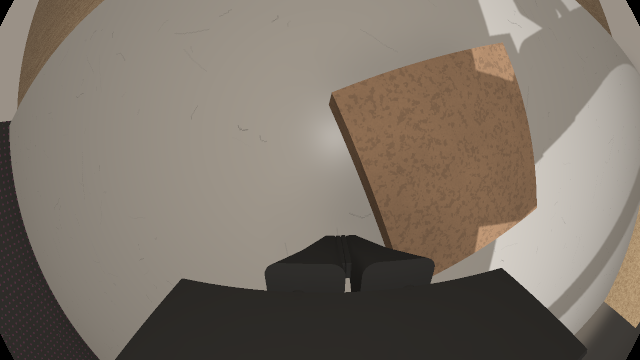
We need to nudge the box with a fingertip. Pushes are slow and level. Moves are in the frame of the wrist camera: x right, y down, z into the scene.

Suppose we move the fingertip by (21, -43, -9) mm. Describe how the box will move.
It slides, and turns clockwise by about 20° (seen from above).
